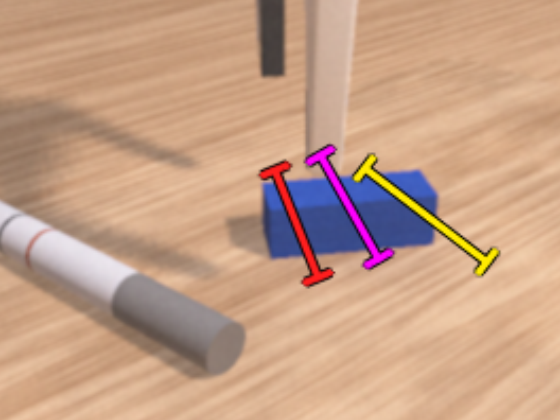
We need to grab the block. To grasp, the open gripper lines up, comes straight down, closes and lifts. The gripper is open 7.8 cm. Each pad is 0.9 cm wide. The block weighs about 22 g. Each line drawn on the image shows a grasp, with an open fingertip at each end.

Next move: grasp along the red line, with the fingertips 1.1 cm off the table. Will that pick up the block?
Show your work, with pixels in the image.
Open fingertips: (274, 170) and (318, 277)
Way in: clear.
The fingers overlap it by 0.8 cm from their tips.
Width at the pads: 2.0 cm
Once gripped, the pads press on it head-on.
Weight: about 22 g
Center of mass: (347, 213), 2.0 cm horizontally from the middle of where it's gripped
The pads can hold that.
Answer: Yes.
